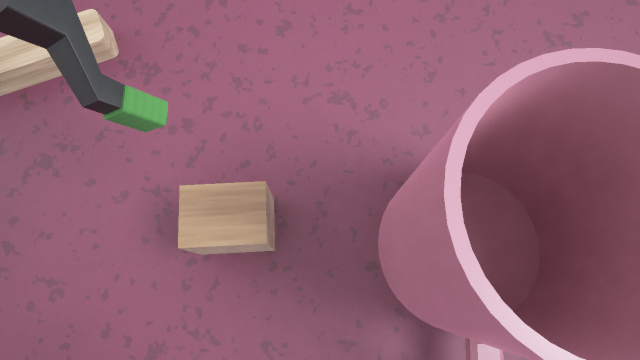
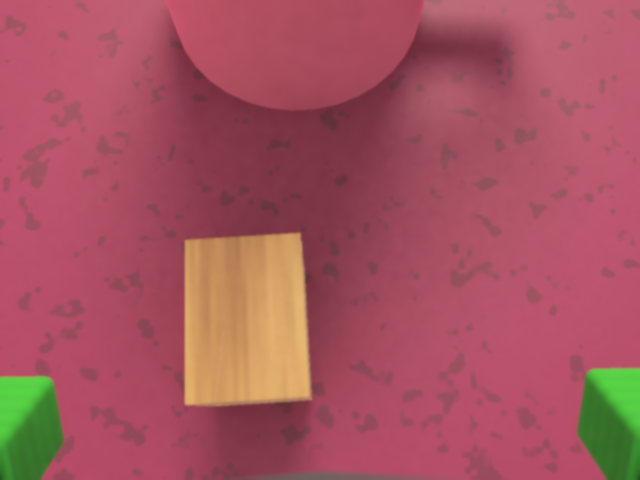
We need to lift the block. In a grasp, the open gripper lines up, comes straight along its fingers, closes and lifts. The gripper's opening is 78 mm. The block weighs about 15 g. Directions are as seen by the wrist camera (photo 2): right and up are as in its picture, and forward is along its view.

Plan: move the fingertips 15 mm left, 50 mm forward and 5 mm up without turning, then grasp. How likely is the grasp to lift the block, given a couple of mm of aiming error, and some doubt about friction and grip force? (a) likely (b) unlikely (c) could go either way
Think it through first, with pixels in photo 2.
Open fingertips: [89, 326] and [422, 321]
Their height above the table: 11 mm
Way in: clear.
The fingers overlap it by 28 mm from their tips.
Width at the pads: 24 mm
Once gripped, the pads press on it head-on.
Weight: about 15 g
Center of mass: [253, 326]
The pads can hold that.
Answer: a

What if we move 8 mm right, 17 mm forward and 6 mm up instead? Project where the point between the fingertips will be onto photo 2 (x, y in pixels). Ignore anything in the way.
[365, 343]

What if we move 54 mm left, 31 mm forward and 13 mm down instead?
[56, 425]
